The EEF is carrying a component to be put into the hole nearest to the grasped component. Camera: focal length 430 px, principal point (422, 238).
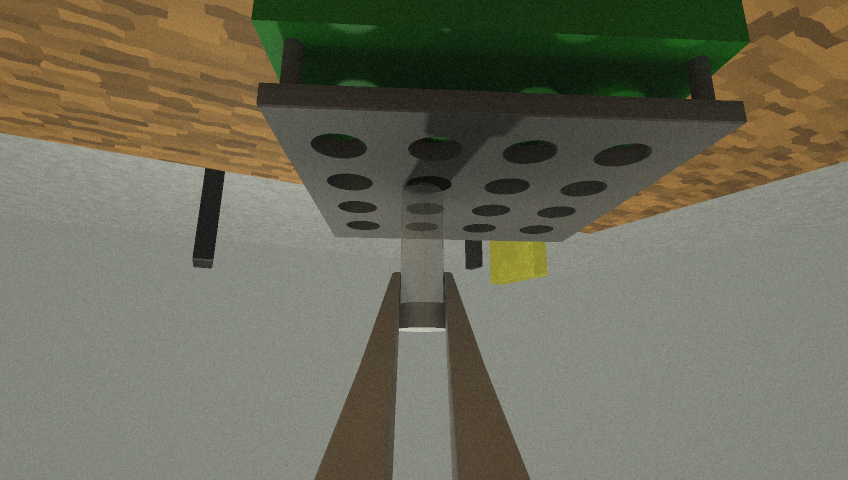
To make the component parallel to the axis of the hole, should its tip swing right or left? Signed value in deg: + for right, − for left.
1
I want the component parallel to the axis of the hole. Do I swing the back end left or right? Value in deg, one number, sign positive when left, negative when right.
1
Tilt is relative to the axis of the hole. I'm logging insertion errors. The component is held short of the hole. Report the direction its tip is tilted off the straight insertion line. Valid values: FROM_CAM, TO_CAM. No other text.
FROM_CAM
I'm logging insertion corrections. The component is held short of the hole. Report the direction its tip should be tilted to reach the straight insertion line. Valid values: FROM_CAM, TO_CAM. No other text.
TO_CAM
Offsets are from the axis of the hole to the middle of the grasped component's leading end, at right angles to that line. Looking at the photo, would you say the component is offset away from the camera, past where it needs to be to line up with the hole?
Yes
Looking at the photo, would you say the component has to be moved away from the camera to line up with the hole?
No
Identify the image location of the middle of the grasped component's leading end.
(422, 190)
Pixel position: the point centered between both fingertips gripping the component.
(422, 276)
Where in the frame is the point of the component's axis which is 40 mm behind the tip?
(422, 306)
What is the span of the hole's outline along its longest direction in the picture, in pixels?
45 px
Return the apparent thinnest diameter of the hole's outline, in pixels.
16 px
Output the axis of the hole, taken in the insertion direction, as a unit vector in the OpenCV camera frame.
[0.01, -0.97, 0.24]
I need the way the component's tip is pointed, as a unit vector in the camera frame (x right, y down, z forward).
[0.00, -0.96, 0.29]
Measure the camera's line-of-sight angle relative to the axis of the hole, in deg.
69°
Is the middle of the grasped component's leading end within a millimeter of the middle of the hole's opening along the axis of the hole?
Yes
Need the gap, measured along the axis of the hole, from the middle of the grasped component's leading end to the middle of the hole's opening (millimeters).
0.4 mm
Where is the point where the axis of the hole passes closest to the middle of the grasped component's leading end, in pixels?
(429, 185)
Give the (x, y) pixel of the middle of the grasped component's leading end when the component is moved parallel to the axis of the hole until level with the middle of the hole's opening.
(422, 189)
